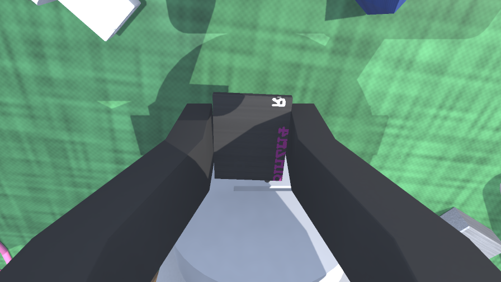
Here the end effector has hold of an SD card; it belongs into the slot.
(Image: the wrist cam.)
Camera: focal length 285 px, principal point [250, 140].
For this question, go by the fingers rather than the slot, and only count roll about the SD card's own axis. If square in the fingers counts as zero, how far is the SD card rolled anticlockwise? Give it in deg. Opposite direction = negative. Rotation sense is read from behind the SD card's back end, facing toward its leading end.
0
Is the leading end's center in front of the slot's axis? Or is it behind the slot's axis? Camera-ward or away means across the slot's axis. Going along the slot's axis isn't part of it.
behind
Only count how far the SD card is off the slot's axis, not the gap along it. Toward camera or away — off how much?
1.7 mm away from the camera.
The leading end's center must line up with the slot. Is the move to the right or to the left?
right
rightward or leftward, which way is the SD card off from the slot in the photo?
leftward
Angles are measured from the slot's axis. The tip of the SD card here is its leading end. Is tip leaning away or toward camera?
toward
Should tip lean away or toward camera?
away
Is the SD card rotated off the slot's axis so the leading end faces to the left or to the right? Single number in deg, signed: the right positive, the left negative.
-3
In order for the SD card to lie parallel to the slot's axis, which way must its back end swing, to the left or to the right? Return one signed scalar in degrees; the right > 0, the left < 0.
-3
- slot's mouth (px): [267, 188]
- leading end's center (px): [248, 178]
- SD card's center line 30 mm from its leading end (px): [252, 100]
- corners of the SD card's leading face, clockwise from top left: [215, 175], [281, 177], [281, 181], [214, 179]
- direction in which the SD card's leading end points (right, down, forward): [-0.05, 0.85, 0.52]
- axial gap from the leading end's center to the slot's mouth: 3.1 mm
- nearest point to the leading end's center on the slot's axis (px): [268, 182]
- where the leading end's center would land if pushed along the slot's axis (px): [248, 184]
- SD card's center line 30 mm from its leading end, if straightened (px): [247, 103]
